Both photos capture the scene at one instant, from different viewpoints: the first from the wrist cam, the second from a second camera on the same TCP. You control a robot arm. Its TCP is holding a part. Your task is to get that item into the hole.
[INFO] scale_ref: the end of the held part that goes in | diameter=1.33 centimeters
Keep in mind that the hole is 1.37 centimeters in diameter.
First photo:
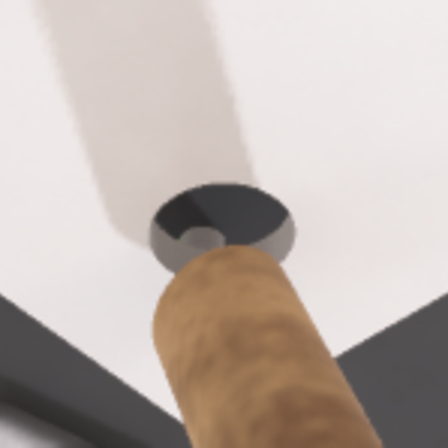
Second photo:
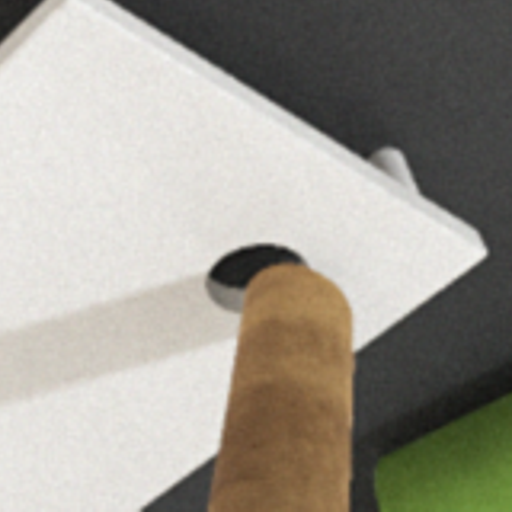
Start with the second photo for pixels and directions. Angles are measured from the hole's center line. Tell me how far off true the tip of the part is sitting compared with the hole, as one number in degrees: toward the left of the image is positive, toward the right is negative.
-15°
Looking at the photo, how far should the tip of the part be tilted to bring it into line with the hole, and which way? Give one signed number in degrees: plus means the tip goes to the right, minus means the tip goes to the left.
-15°
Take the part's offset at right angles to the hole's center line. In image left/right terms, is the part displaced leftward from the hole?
No
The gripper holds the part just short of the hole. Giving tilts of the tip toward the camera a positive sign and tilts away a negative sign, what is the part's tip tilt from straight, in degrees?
-18°
